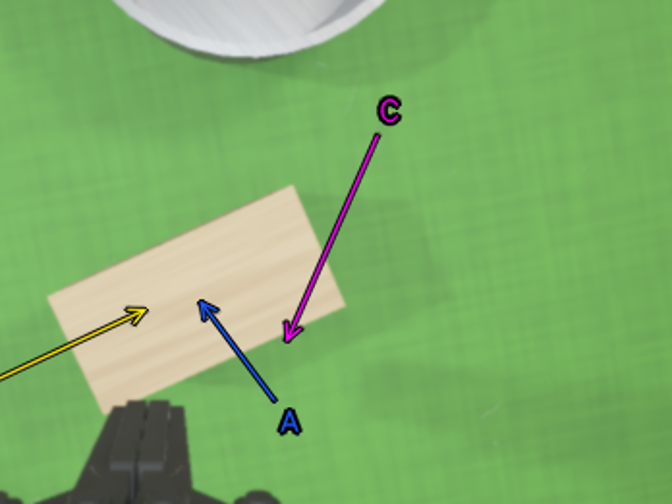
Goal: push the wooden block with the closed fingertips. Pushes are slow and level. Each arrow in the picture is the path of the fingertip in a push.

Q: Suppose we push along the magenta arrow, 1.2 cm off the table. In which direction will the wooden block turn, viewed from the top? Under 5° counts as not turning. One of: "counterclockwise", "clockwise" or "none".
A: clockwise
